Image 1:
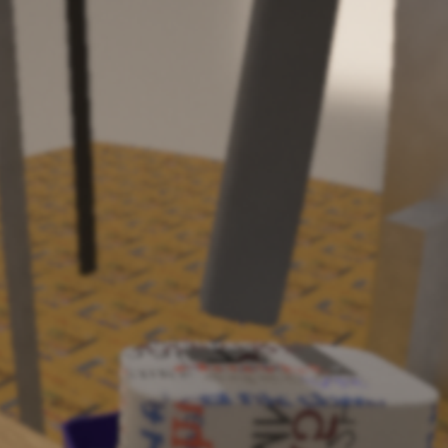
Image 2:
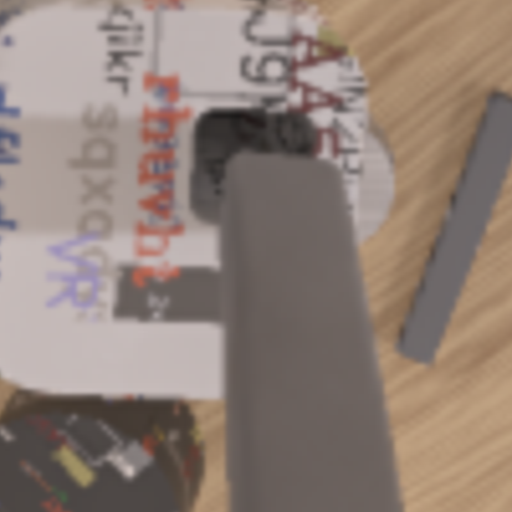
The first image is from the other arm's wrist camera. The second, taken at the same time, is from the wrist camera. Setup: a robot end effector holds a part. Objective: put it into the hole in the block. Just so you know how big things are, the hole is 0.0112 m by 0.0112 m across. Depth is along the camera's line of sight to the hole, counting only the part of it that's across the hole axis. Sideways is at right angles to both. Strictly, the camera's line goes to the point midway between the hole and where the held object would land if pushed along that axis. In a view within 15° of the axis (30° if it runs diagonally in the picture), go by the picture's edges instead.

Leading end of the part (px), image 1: (236, 314)
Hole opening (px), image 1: (226, 355)
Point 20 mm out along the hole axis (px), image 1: (230, 209)
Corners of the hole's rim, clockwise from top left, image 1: (180, 347), (256, 348), (275, 364), (191, 363)
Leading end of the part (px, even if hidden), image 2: (279, 205)
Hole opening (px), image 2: (252, 168)
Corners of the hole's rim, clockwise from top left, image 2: (194, 105), (319, 111), (308, 229), (187, 223)
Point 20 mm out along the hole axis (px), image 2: (288, 247)
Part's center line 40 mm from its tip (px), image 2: (310, 490)
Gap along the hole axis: 5 mm
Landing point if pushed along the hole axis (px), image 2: (270, 185)
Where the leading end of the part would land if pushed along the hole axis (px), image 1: (234, 353)
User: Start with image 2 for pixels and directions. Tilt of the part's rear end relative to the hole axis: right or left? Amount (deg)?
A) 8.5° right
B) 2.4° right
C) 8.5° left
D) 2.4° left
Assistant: C
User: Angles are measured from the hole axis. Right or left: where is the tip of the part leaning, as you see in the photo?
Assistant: right
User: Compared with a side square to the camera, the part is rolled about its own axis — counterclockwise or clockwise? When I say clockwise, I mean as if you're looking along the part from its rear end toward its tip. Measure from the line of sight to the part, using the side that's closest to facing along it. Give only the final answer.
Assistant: Clockwise
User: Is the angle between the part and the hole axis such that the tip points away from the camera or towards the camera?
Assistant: Towards
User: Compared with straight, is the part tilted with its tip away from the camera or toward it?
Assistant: It's tilted with its tip toward the camera.
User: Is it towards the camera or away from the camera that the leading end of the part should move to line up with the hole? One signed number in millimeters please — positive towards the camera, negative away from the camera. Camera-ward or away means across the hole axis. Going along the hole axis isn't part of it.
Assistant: 2
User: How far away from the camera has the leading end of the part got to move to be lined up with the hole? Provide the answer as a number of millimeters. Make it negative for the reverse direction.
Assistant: -2
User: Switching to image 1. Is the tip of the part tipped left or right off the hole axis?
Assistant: Left
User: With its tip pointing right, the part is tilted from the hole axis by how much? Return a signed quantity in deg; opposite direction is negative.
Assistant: -9.6
